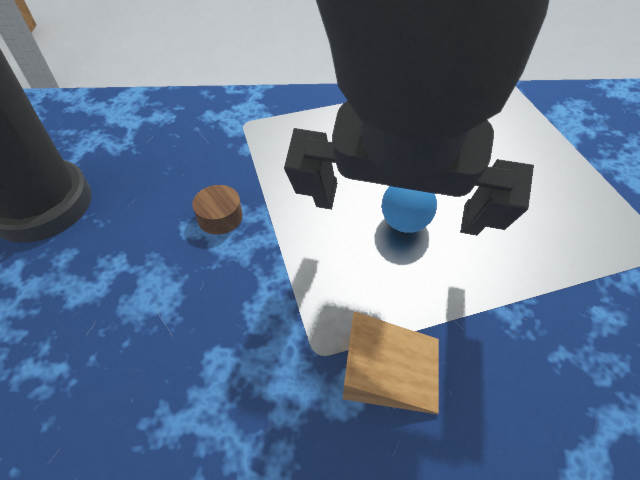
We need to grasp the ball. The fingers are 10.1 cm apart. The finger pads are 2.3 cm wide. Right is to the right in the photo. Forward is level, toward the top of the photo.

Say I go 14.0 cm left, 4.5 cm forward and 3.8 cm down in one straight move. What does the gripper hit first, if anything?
The ball
